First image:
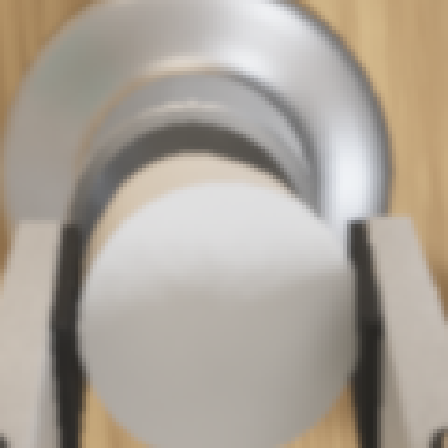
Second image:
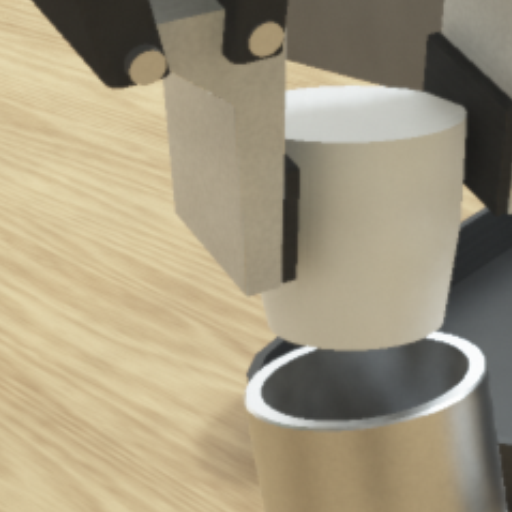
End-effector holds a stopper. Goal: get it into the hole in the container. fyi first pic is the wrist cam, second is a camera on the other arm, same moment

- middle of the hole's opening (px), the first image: x=193, y=232
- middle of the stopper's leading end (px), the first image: x=192, y=247
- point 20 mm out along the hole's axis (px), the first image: x=192, y=270
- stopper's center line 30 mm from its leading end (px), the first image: x=221, y=322
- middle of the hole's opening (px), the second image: x=365, y=376
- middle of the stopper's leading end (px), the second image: x=356, y=319
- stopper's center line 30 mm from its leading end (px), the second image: x=349, y=115
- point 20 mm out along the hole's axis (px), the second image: x=344, y=247
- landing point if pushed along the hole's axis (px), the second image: x=365, y=376
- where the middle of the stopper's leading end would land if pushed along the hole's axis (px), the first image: x=193, y=231
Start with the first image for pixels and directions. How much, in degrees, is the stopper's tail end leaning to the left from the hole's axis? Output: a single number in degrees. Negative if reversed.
-7
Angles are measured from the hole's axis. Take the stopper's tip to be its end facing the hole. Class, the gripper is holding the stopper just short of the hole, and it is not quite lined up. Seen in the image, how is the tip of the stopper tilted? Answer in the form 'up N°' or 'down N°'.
up 2°
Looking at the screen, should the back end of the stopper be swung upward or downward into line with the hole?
upward
